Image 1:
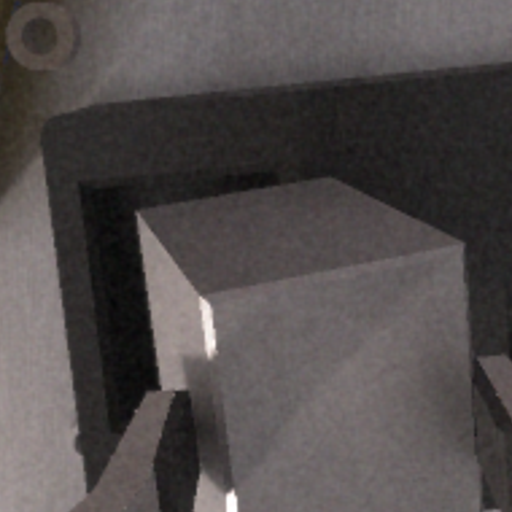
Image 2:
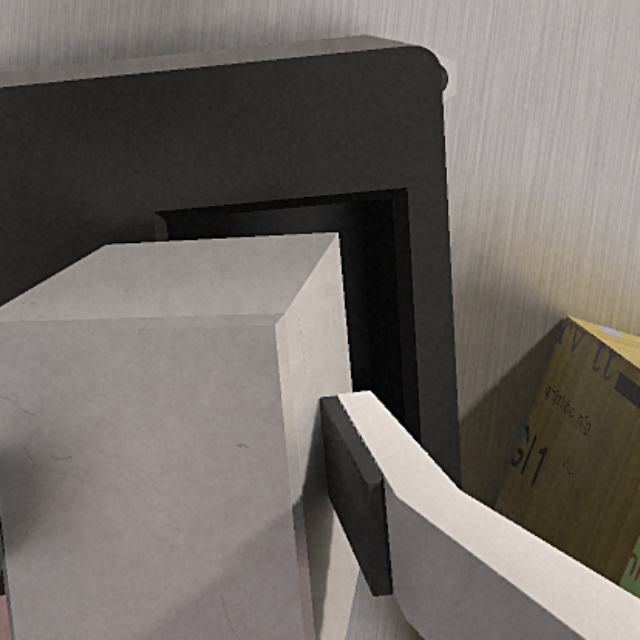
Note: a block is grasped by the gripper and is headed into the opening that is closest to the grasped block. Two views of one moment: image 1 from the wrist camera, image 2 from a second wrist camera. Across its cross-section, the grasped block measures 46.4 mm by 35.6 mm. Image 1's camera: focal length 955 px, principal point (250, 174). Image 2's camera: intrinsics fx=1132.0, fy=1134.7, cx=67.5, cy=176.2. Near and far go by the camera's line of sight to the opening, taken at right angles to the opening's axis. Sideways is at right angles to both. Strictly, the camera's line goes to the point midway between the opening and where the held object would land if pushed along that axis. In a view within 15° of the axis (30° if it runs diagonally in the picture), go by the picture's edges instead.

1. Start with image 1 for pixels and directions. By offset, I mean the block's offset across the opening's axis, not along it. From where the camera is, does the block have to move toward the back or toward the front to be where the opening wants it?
back

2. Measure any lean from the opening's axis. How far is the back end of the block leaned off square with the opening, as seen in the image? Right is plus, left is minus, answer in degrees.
18°

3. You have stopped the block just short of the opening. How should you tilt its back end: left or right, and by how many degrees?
Left, 18°

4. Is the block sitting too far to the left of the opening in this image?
No

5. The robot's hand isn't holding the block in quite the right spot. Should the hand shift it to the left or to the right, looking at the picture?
It should shift it to the left.

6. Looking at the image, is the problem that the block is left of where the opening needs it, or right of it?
It's right of it.
